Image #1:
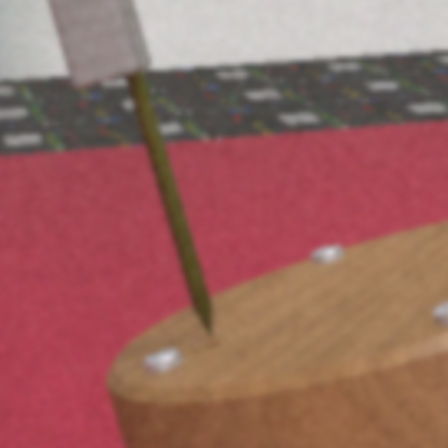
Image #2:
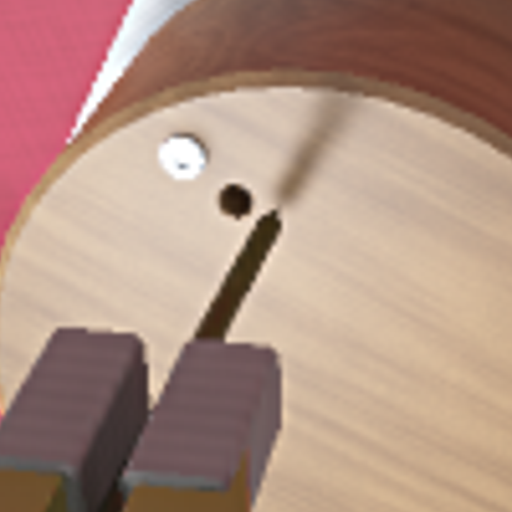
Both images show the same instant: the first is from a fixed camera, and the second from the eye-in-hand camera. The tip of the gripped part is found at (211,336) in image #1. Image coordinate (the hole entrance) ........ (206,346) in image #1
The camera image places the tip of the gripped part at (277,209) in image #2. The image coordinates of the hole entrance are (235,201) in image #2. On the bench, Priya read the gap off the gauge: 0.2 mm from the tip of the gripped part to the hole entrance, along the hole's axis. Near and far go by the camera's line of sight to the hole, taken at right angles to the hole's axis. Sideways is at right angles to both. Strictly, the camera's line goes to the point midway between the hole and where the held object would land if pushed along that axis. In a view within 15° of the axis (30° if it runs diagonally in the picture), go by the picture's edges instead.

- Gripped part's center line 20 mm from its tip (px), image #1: (174,210)
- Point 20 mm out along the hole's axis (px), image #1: (168,216)
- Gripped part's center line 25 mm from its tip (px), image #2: (220,315)
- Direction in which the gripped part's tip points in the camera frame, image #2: [0.09, -0.47, 0.88]
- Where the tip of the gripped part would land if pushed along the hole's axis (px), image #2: (278,209)
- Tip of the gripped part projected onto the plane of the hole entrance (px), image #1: (211,337)
